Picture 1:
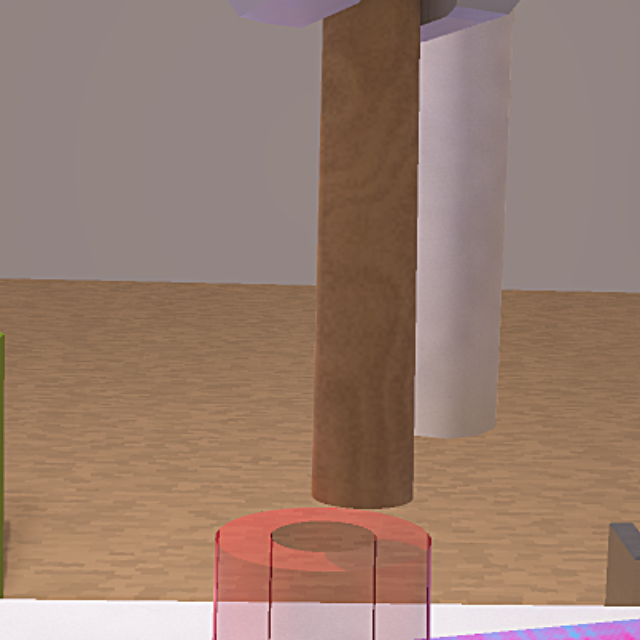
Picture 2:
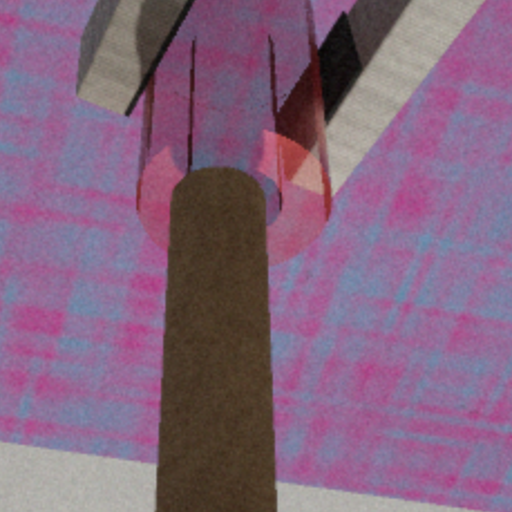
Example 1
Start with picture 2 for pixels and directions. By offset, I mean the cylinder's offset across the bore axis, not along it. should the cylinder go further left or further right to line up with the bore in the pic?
further right
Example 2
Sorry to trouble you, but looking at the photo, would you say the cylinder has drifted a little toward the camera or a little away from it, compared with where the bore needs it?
toward
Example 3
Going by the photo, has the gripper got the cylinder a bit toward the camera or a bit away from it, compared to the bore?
A bit toward the camera, 4.5 mm.
